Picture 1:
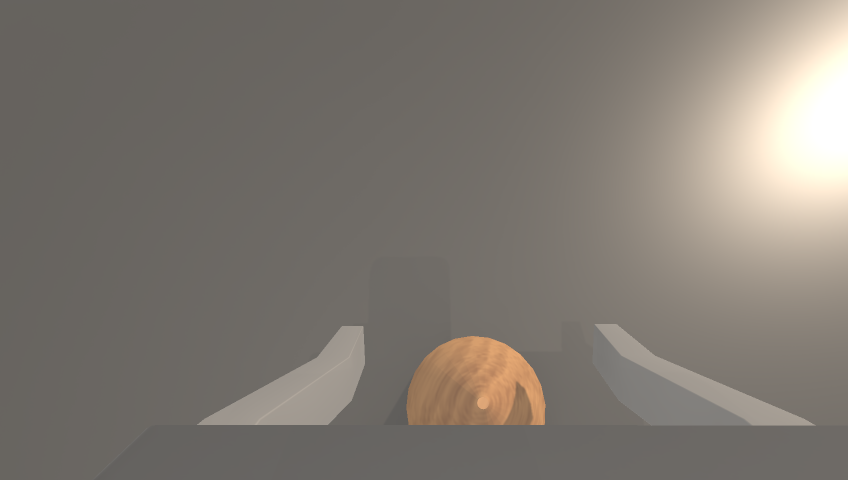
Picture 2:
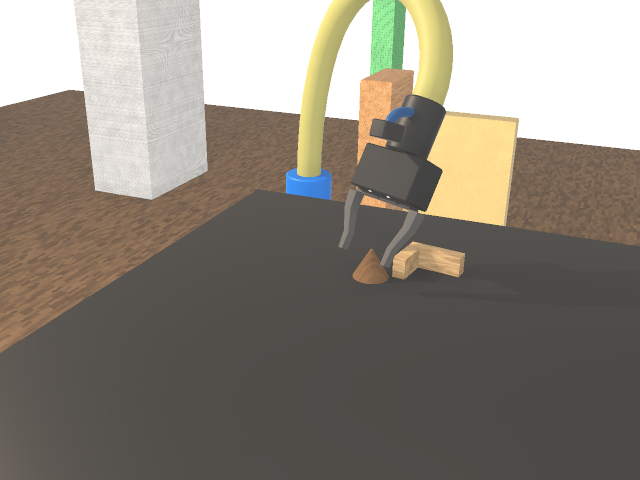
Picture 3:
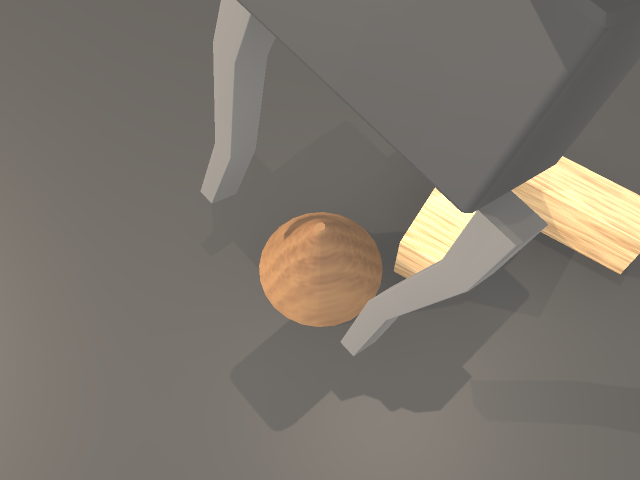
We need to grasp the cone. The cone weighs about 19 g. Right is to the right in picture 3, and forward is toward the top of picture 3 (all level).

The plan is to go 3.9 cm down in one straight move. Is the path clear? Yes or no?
No
